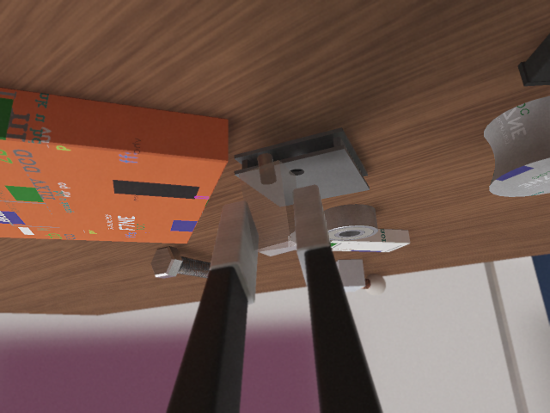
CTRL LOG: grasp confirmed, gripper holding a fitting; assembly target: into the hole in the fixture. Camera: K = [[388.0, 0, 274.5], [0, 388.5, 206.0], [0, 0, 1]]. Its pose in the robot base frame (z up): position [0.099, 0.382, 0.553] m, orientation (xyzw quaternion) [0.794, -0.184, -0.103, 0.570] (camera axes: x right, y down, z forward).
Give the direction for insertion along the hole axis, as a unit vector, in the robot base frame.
[0.00, 0.00, -1.00]
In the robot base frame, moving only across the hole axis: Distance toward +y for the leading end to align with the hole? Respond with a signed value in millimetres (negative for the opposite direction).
-22
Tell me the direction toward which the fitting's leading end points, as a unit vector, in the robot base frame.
[-0.11, 0.02, -0.99]
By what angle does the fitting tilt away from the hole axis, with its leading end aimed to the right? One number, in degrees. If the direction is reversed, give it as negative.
-6
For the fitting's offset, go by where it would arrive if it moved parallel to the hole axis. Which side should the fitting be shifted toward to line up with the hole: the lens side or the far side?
the far side
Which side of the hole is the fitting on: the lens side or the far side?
the lens side
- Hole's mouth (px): (296, 172)
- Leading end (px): (264, 156)
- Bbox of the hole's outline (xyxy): [288, 168, 304, 175]
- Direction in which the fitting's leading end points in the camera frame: [-0.15, -0.92, 0.35]
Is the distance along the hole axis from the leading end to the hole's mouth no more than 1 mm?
Yes
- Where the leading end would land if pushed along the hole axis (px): (264, 155)
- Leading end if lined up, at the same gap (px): (296, 173)
